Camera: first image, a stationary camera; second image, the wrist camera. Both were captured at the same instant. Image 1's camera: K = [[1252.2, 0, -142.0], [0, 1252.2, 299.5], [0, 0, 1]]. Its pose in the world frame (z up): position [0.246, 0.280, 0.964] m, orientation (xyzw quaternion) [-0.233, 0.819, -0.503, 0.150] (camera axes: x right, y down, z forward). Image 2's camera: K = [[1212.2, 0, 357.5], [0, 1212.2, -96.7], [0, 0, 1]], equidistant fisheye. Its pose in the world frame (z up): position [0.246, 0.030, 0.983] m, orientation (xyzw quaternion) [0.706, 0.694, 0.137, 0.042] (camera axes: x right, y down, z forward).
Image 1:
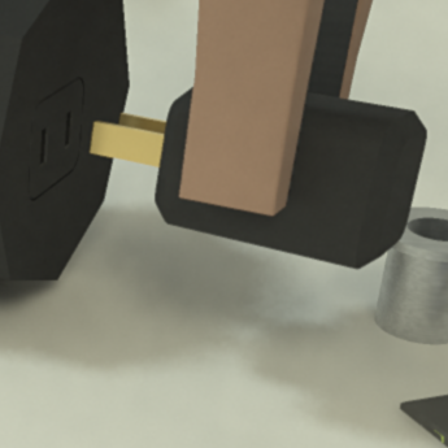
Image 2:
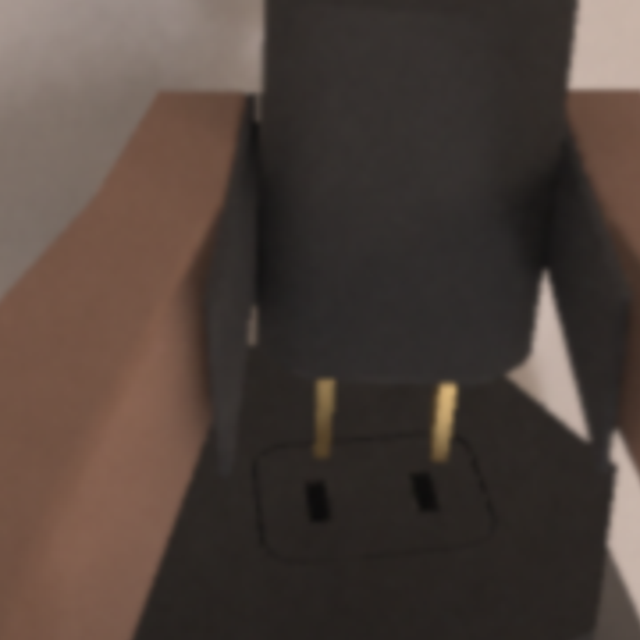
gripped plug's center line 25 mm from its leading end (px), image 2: [396, 254]
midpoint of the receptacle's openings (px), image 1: [56, 138]
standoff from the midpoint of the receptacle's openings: 11 mm
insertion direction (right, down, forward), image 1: [-0.85, -0.23, 0.48]
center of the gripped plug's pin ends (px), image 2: [379, 443]
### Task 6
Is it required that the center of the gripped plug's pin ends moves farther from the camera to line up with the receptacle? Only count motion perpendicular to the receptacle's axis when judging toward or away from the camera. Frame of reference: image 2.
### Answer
yes
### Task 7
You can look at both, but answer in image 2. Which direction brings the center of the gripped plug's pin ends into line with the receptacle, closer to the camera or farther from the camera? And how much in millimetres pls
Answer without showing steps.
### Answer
3 mm farther
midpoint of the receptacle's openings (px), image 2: [371, 494]
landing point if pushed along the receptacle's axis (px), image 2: [379, 512]
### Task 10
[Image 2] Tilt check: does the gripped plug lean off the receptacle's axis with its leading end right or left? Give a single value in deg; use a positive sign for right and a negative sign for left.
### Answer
-3
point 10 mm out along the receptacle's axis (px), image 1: [101, 146]
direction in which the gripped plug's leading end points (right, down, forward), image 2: [-0.06, 0.97, 0.24]
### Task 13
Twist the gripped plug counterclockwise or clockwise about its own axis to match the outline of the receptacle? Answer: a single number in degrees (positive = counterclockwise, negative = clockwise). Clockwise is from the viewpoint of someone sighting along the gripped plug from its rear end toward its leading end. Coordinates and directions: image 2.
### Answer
8
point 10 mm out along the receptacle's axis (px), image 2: [371, 431]
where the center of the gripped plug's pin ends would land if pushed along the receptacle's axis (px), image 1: [56, 123]
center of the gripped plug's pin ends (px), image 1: [105, 131]
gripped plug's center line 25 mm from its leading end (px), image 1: [223, 155]
